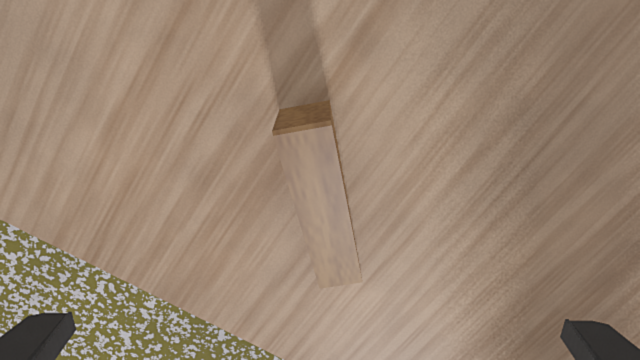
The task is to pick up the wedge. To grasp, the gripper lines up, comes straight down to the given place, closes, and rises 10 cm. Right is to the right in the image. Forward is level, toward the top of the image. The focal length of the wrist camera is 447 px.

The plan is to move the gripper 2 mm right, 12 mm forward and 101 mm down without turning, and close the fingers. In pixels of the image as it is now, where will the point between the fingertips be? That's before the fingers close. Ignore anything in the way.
(325, 135)

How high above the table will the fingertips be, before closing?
10 mm

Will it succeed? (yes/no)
yes
